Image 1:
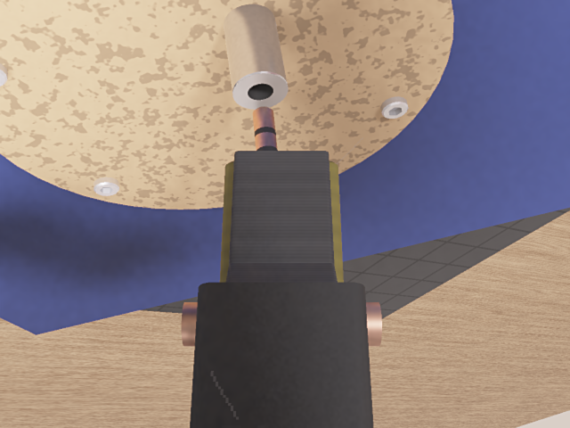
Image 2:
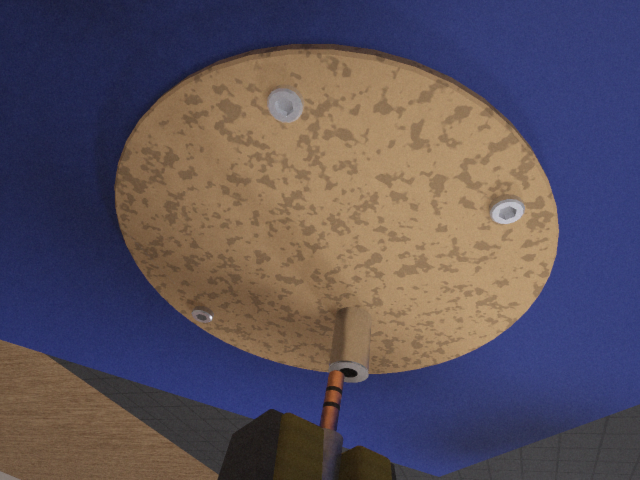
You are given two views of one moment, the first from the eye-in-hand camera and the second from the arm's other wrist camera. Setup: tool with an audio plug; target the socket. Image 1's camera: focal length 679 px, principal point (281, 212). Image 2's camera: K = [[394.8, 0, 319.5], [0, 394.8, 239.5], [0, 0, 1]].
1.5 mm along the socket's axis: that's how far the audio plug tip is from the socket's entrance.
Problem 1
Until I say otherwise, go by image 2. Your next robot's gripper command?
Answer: Swing the audio plug's rear end 2.3° right and 5.2° away from the camera, pivoting on its tip. Shift the audio plug 2.5 mm right and 1.8 mm away from the camera. Then slide it straight in.
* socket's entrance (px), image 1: (260, 91)
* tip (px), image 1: (262, 110)
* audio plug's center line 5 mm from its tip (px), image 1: (265, 136)
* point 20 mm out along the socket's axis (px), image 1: (277, 197)
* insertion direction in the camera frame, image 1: [-0.14, -0.87, 0.47]
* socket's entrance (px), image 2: (348, 372)
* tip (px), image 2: (337, 373)
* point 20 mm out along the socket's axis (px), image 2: (338, 470)
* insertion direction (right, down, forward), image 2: [0.14, -0.69, 0.71]
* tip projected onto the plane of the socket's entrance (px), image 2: (337, 367)
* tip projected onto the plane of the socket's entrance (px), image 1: (261, 103)
